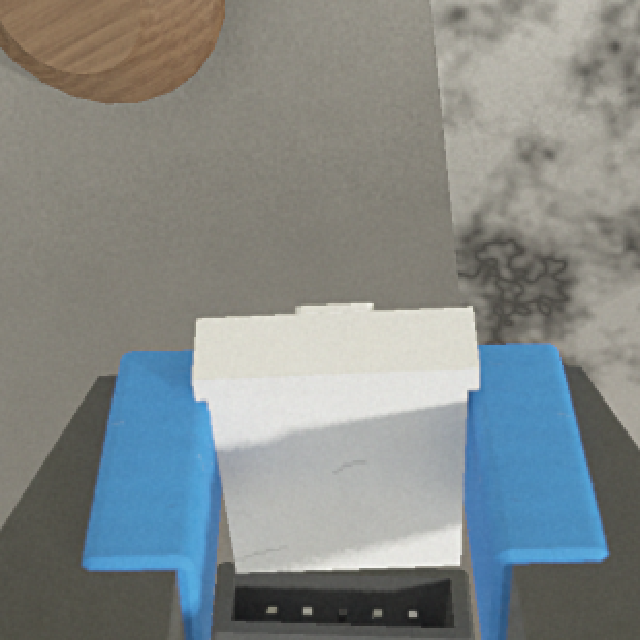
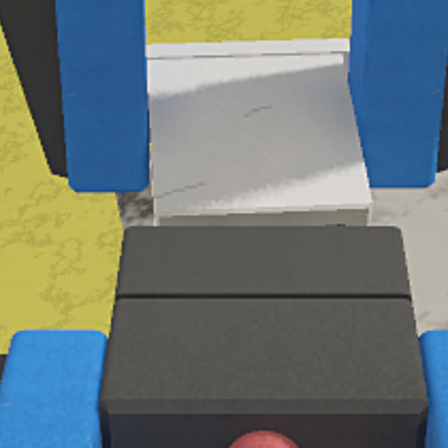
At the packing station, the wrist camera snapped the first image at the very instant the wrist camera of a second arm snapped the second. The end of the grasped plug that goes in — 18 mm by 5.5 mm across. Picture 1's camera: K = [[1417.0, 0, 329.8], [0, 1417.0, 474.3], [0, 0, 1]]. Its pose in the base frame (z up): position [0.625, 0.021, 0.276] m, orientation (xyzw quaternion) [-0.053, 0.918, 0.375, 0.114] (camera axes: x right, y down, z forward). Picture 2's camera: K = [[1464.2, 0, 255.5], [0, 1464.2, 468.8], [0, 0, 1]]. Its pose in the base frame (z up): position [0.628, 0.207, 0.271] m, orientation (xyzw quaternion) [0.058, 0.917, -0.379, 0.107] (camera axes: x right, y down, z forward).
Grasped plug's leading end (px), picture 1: [347, 543]
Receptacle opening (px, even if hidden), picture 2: [262, 275]
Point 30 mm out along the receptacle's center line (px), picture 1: [360, 293]
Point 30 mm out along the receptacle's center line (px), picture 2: [261, 112]

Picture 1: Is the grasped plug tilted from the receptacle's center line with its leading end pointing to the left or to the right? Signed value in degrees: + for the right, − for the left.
+4
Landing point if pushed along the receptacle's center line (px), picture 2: [264, 274]

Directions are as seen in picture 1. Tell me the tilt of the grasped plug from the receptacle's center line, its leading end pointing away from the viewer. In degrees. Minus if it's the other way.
+12

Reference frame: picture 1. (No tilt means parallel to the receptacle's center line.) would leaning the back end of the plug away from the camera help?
yes
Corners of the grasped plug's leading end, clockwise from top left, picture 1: [239, 521], [455, 512], [460, 566], [237, 574]
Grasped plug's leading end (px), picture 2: [263, 234]
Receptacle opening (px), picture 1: [343, 599]
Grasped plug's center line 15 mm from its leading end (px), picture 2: [249, 123]

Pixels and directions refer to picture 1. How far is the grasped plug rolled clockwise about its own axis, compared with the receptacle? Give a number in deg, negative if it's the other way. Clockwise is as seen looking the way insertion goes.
-1
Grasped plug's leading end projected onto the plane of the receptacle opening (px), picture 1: [344, 600]
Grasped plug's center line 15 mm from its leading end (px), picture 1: [340, 421]

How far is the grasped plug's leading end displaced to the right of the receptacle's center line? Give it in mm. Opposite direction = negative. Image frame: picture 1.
+0.1
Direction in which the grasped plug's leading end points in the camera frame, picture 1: [0.05, 0.64, 0.77]

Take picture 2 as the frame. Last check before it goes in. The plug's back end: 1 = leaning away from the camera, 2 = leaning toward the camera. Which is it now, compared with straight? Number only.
2

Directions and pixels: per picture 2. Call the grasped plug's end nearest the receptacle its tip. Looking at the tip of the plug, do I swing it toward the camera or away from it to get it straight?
Toward
